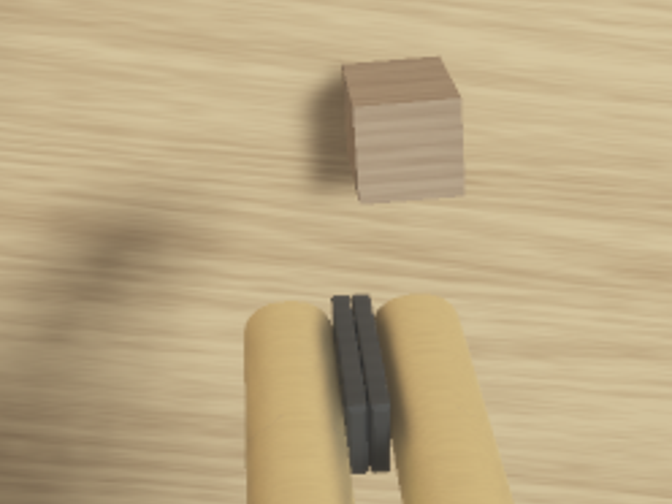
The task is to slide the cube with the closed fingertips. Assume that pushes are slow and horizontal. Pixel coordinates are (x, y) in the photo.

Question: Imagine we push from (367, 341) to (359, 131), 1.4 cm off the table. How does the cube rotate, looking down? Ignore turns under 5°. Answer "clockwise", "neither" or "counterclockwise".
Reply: clockwise
